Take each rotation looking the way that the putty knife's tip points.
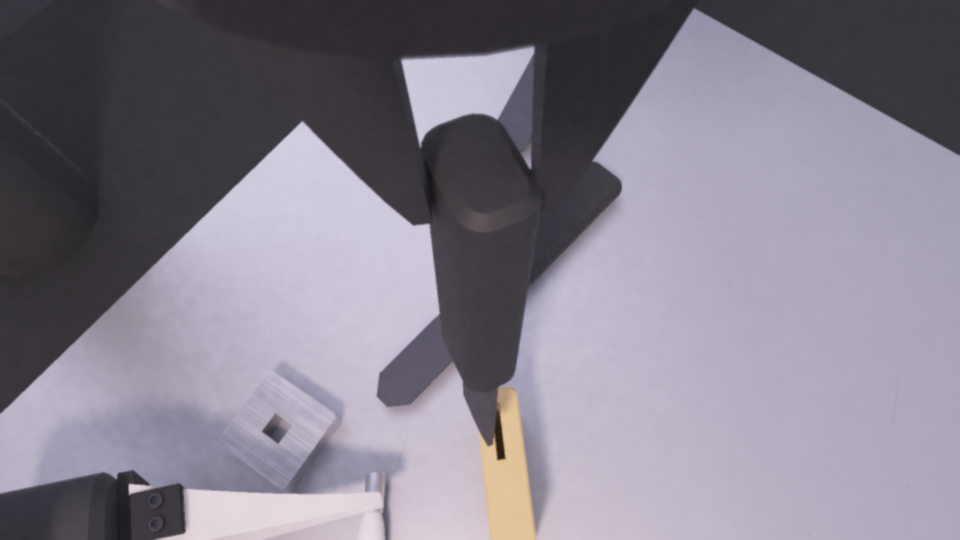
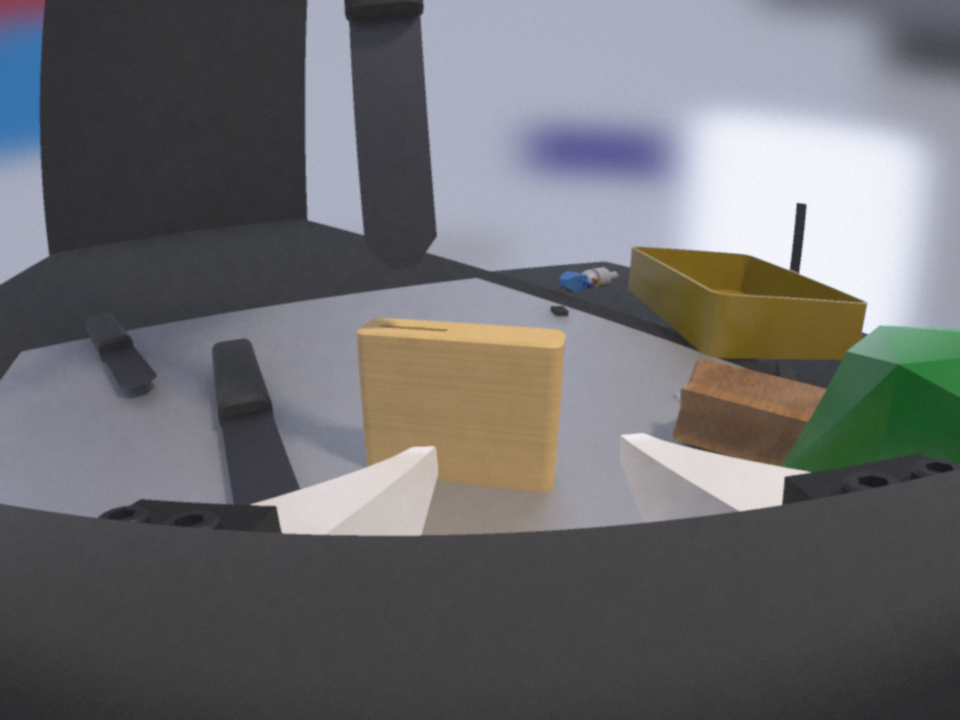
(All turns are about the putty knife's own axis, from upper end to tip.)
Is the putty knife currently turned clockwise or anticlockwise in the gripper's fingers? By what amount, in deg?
anticlockwise, 19 degrees
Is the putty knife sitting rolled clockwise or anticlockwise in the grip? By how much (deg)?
anticlockwise, 19 degrees
